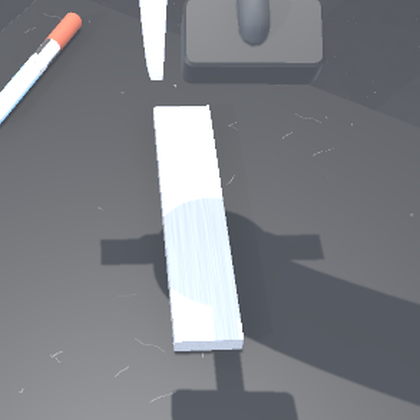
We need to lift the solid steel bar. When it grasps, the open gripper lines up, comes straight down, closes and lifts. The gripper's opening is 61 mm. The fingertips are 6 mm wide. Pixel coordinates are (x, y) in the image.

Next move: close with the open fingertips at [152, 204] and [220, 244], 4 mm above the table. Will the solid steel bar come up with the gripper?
No
